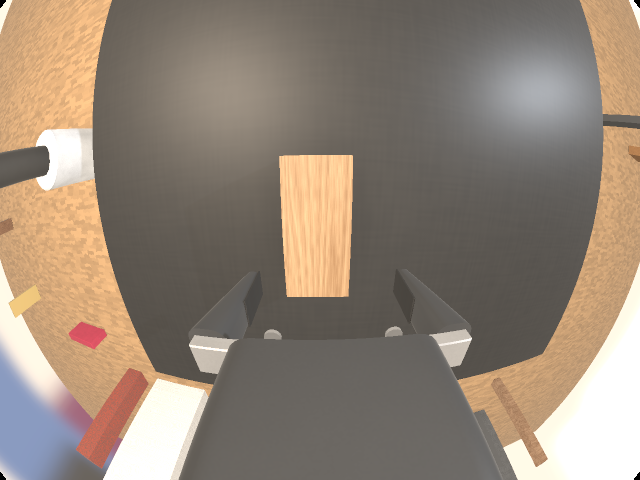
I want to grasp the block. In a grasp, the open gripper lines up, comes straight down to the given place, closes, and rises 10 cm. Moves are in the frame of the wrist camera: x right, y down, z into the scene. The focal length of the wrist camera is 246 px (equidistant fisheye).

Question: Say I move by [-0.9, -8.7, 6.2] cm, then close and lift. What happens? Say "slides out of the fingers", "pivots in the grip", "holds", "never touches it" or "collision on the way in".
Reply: holds

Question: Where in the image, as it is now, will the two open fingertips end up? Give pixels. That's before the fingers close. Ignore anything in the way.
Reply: [270, 156] and [357, 154]

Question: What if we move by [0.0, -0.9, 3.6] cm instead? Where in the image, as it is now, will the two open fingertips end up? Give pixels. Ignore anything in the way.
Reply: [274, 259] and [378, 257]

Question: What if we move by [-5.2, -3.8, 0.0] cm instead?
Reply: [174, 210] and [291, 204]

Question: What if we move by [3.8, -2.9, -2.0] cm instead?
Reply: [340, 222] and [478, 222]

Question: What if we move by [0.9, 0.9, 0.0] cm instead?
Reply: [279, 300] and [409, 296]
